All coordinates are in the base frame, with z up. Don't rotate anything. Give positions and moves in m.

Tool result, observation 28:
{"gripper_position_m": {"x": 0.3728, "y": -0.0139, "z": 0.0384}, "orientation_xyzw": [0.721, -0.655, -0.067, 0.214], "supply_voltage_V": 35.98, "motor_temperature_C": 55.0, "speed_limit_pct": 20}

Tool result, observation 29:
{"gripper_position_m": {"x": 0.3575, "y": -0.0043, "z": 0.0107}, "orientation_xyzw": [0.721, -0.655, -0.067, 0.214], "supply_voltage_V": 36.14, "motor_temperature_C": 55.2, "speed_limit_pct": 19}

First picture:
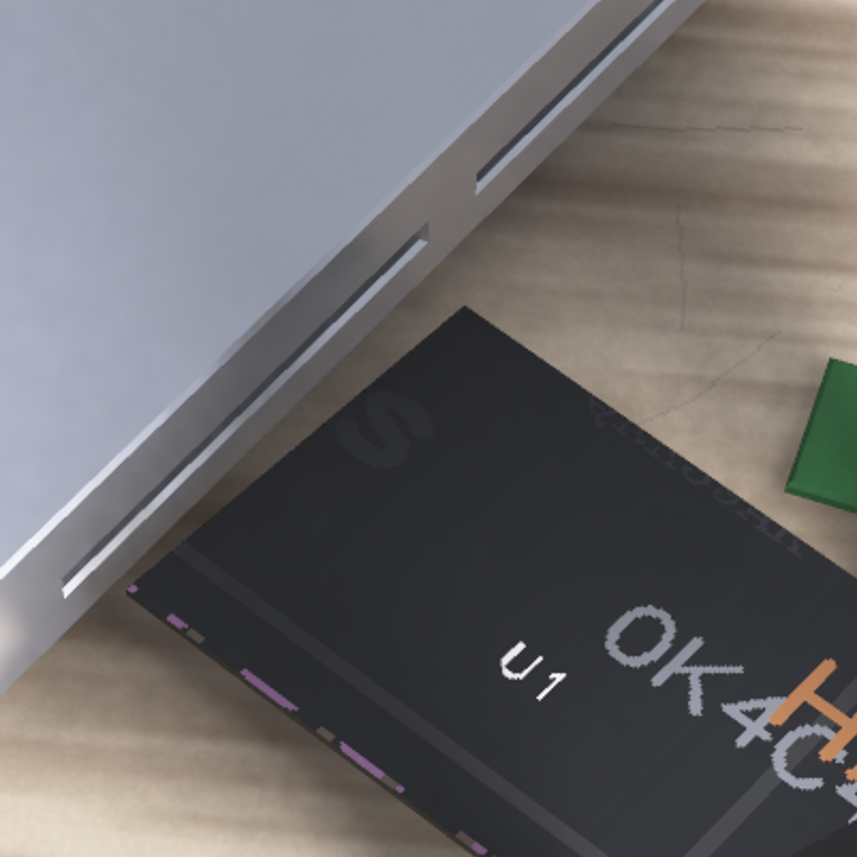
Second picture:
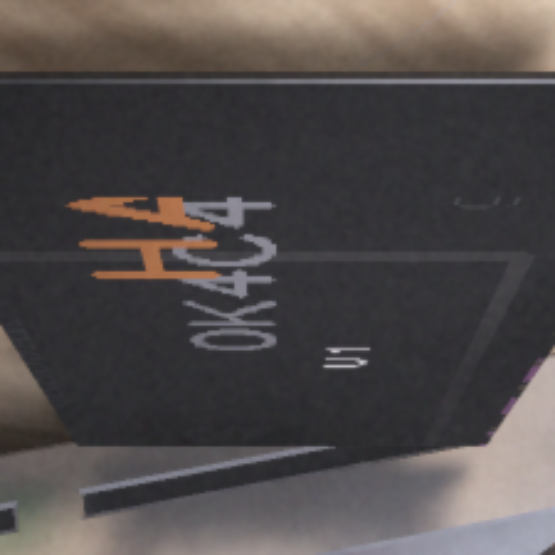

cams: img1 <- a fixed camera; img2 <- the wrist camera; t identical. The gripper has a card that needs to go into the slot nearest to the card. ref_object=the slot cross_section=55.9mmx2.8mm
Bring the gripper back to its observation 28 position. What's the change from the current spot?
{"x": 0.0153, "y": -0.0096, "z": 0.0277}
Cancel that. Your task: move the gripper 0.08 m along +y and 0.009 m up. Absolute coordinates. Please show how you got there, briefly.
Now at {"x": 0.3575, "y": -0.0043, "z": 0.0107}
Move by {"x": 0.0000, "y": 0.0800, "z": 0.0090}
x: 0.3575 + 0.0000 = 0.3575
y: -0.0043 + 0.0800 = 0.0757
z: 0.0107 + 0.0090 = 0.0197
Answer: {"x": 0.3575, "y": 0.0757, "z": 0.0197}
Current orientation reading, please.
[0.721, -0.655, -0.067, 0.214]
